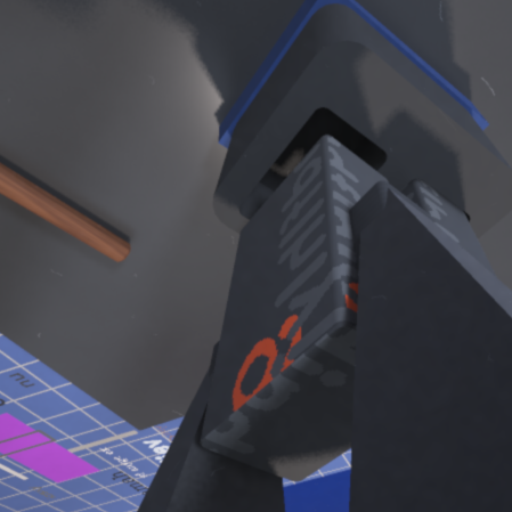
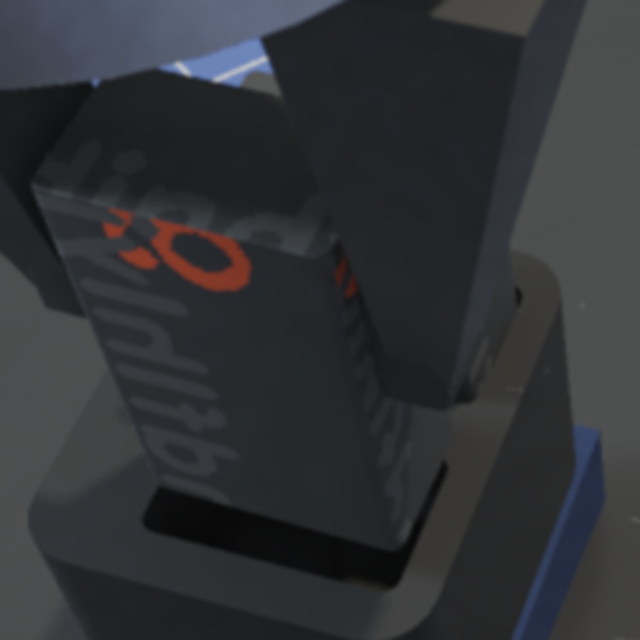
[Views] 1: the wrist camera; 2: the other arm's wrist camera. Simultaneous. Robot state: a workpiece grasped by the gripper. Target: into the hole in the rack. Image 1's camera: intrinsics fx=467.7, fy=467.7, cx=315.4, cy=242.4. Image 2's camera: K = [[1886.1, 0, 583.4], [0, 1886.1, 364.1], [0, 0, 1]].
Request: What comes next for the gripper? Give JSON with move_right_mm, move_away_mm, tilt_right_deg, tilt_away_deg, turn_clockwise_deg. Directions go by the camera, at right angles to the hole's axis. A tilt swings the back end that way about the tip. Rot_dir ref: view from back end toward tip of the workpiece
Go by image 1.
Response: {"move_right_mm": -0.2, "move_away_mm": -2.6, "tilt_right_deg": 0, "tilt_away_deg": 0, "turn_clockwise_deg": -1}
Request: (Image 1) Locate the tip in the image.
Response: (311, 208)
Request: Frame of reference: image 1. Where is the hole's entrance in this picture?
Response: (310, 184)
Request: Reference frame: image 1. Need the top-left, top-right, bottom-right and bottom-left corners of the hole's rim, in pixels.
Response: (321, 102), (391, 156), (301, 251), (235, 211)
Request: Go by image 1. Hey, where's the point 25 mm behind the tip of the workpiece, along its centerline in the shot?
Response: (313, 275)
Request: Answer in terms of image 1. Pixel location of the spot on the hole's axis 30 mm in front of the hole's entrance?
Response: (312, 259)
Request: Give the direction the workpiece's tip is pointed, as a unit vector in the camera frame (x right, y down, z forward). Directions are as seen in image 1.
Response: [-0.02, -0.59, 0.80]
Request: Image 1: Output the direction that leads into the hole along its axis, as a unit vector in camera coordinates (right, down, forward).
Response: [-0.02, -0.59, 0.80]
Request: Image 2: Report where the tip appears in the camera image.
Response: (305, 456)
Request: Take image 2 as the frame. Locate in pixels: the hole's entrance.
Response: (295, 493)
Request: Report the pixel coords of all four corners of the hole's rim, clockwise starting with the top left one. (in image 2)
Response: (204, 398), (453, 458), (394, 596), (135, 528)
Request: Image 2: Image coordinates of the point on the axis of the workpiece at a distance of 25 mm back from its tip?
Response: (270, 337)
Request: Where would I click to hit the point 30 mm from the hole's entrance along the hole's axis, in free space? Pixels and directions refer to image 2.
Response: (252, 355)
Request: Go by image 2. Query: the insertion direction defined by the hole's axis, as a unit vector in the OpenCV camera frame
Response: [0.05, 0.60, 0.80]
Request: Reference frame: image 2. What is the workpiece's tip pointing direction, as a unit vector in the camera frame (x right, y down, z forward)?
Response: [0.05, 0.60, 0.80]
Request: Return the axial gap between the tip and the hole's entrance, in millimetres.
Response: 6.9
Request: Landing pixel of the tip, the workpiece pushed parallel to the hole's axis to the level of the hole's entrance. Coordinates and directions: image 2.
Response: (314, 485)
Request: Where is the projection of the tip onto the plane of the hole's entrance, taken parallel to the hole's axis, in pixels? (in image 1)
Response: (311, 193)
